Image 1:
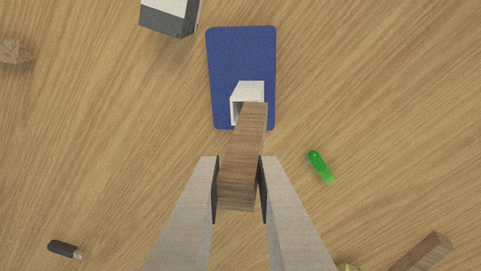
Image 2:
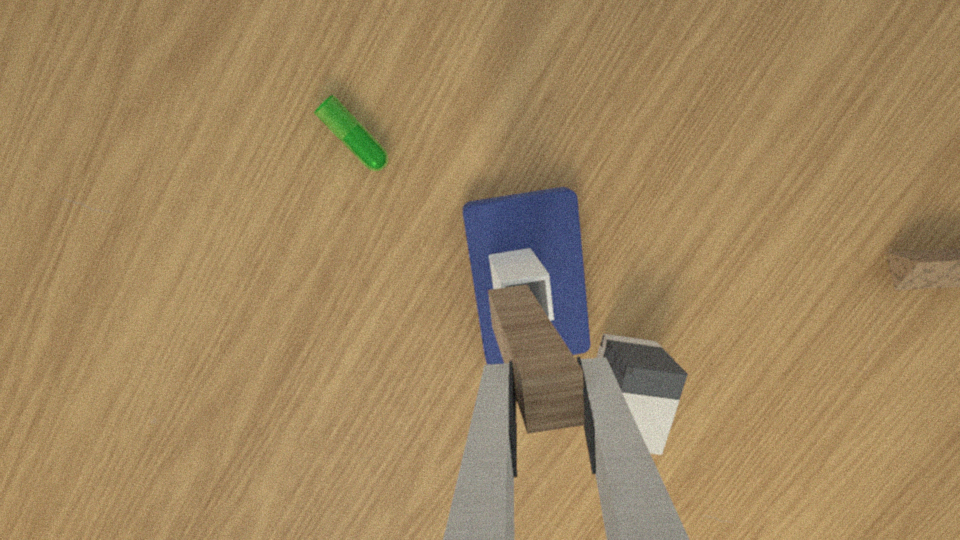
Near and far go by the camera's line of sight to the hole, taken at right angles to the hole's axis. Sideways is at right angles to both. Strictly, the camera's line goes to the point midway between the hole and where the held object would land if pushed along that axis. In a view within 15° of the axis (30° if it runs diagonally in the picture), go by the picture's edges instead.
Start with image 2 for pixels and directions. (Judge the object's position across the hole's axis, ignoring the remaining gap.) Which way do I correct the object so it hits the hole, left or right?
right

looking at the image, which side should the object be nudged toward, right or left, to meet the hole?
right

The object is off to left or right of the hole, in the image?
Left

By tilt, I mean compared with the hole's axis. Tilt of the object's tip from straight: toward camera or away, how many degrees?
Away, 2°

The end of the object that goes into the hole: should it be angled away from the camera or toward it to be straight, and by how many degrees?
Toward the camera, 2°

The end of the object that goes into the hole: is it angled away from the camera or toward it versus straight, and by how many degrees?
Away from the camera, 2°
